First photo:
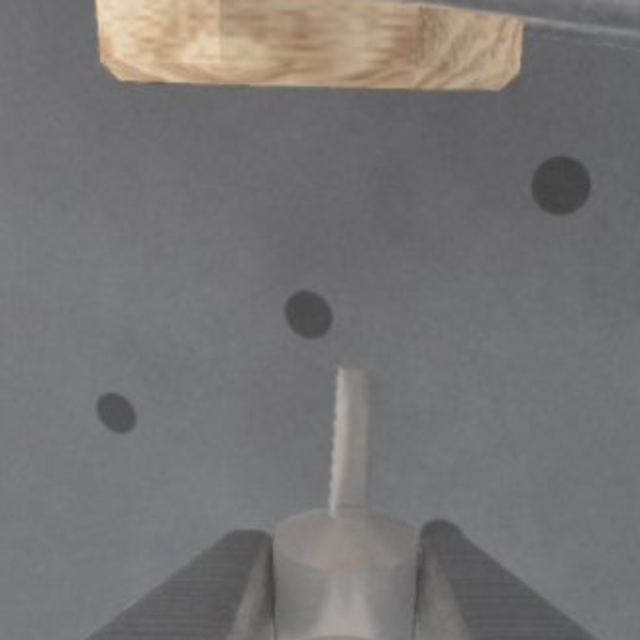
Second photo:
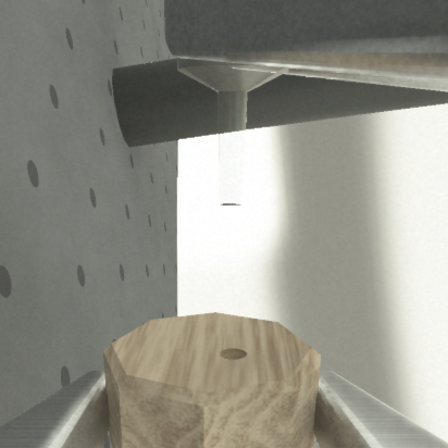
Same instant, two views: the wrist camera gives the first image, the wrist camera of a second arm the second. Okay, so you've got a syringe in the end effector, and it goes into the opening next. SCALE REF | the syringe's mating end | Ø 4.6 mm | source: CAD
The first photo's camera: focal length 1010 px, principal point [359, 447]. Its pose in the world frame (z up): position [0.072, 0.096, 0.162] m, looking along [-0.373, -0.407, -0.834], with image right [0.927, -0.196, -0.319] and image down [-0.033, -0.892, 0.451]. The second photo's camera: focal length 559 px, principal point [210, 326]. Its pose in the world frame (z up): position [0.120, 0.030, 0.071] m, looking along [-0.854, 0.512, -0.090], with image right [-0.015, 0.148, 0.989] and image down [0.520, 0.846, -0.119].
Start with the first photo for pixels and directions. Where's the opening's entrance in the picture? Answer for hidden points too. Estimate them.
[331, 85]
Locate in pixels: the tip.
[355, 365]
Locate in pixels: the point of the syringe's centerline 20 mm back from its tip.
[347, 537]
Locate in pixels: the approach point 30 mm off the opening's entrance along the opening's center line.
[327, 384]
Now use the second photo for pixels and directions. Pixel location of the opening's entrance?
[233, 353]
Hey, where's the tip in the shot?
[230, 204]
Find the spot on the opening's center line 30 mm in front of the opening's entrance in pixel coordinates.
[235, 188]
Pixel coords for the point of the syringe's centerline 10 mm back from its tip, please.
[231, 140]
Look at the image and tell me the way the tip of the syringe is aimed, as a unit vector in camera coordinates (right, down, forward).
[-0.01, 0.94, 0.34]
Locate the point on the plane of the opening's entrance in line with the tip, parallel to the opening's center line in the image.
[228, 359]
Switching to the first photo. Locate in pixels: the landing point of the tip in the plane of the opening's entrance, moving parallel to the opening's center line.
[361, 86]
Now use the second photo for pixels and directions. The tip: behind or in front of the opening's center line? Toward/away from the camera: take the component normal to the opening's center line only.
In front
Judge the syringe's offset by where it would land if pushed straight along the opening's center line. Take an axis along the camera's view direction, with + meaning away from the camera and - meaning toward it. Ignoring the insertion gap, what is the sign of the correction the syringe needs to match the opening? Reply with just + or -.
+
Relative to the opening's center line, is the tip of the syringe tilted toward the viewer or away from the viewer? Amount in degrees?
1° toward
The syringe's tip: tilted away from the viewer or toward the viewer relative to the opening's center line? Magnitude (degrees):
1° toward
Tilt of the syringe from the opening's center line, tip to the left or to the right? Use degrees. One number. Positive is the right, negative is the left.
0
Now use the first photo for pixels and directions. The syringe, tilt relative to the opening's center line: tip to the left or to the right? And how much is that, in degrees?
1° right
